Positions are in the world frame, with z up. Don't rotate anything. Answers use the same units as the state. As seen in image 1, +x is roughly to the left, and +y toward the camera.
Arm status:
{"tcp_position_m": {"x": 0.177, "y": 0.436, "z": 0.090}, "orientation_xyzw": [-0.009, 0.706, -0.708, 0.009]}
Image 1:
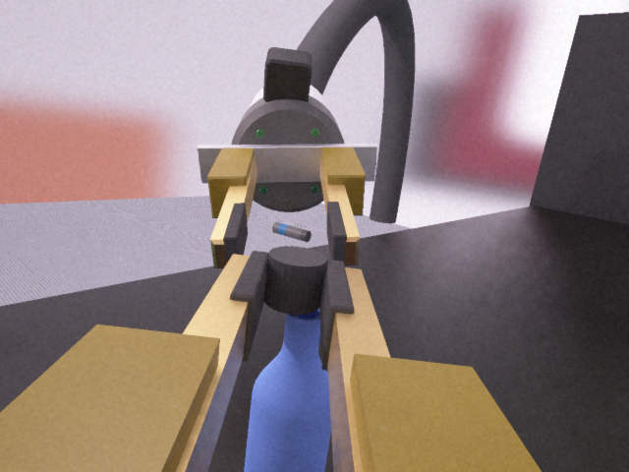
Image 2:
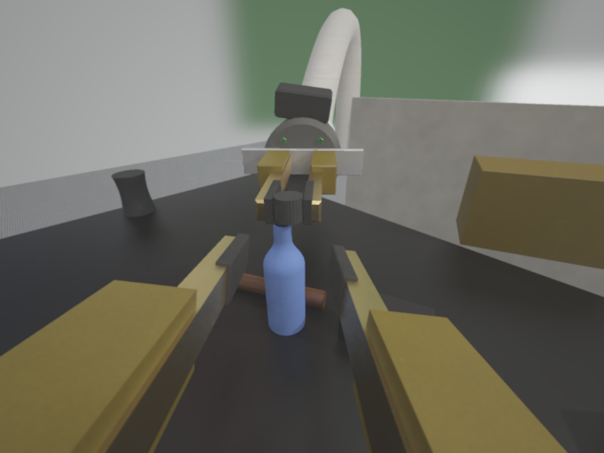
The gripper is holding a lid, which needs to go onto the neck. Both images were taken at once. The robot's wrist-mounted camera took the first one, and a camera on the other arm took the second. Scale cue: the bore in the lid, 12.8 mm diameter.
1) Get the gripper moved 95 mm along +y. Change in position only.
{"x": 0.000, "y": 0.095, "z": 0.000}
